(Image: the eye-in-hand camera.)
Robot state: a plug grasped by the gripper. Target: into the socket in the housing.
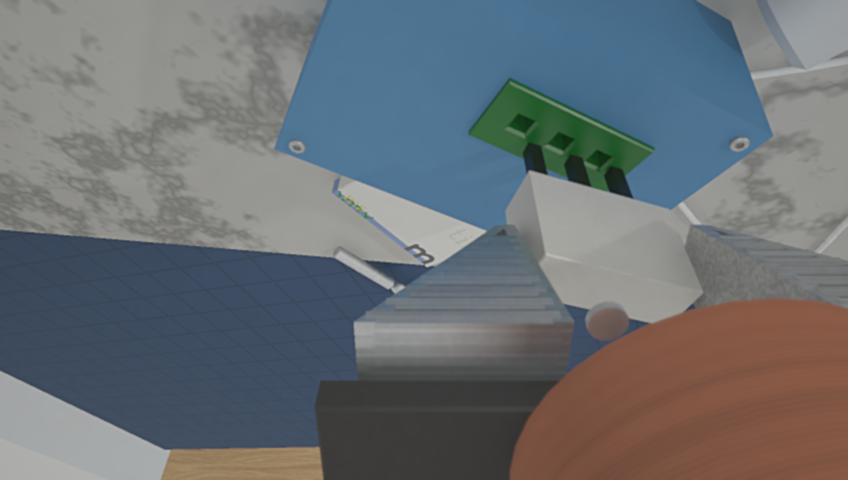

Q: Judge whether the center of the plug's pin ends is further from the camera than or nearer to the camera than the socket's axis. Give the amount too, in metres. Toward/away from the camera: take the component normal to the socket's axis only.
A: further, 0.0055 m
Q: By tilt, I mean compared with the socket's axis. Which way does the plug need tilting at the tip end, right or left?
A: Right
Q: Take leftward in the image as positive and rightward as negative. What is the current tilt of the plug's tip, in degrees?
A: 7°
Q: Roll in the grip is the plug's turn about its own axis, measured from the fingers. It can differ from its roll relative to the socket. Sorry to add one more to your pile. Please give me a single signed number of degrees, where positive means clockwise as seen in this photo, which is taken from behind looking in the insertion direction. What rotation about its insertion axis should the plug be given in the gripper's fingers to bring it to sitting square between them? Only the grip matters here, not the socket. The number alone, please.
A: -19
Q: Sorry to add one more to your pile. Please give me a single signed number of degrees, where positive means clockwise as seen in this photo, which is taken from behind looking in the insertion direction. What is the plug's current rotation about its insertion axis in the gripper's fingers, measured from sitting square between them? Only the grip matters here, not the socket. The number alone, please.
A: 19
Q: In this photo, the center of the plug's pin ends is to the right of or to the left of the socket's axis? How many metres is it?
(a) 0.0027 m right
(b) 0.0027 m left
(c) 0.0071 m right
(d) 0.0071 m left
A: a
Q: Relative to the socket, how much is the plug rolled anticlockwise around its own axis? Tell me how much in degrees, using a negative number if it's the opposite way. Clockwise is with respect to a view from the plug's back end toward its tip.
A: +8
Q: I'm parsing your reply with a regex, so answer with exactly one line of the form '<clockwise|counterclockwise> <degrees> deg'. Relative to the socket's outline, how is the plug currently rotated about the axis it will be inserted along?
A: counterclockwise 8 deg
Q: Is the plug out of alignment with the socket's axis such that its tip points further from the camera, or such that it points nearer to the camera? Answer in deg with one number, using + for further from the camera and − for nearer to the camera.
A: +6
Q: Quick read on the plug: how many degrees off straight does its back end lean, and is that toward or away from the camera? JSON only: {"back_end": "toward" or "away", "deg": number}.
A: {"back_end": "toward", "deg": 6}
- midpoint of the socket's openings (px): (561, 143)
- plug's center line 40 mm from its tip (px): (606, 276)
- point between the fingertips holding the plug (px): (598, 248)
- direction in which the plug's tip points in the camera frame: [0.00, -0.72, 0.70]
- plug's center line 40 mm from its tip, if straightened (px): (583, 290)
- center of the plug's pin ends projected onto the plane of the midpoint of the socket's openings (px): (572, 157)
